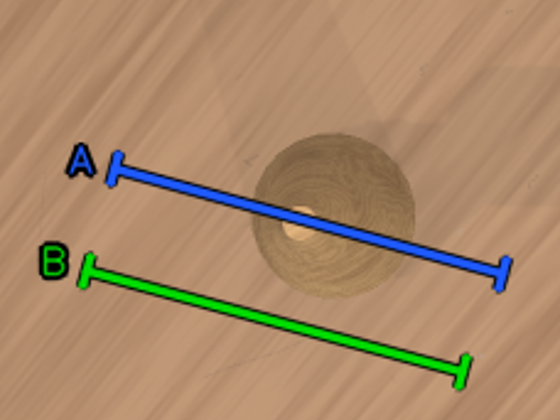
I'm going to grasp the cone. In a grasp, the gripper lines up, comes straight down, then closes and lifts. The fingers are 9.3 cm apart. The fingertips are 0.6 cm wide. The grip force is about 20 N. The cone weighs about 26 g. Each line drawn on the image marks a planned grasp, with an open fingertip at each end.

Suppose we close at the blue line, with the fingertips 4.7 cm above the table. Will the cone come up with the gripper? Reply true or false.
true
